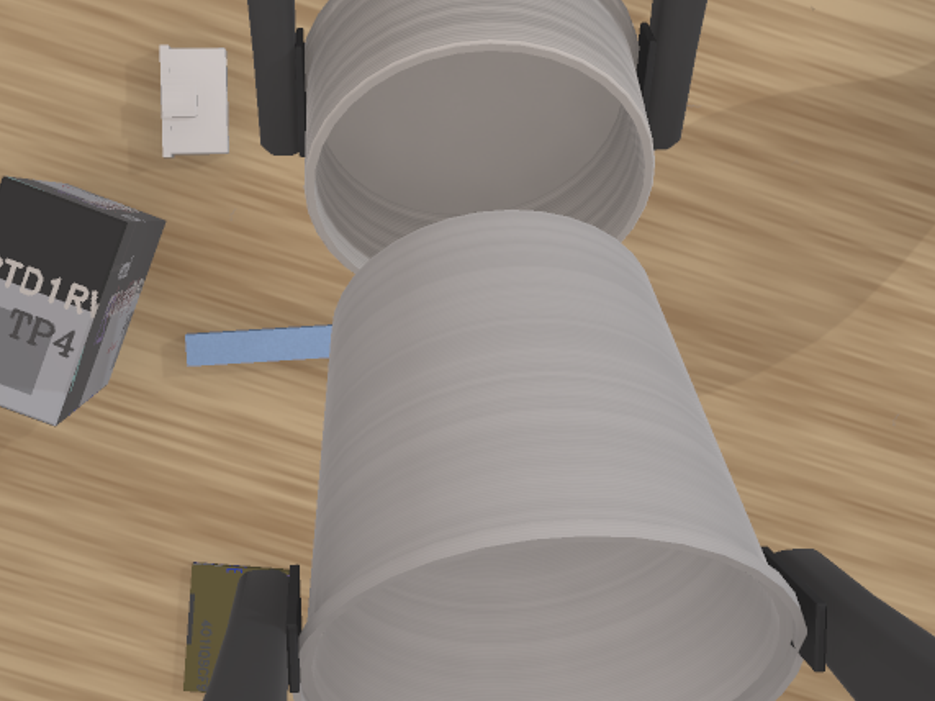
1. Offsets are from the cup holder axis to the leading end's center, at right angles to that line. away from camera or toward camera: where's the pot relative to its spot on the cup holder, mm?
away from camera, 5 mm

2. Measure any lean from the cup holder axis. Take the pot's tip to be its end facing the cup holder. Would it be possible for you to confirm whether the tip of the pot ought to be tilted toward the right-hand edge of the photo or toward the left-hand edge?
It ought to be tilted toward the right-hand edge.
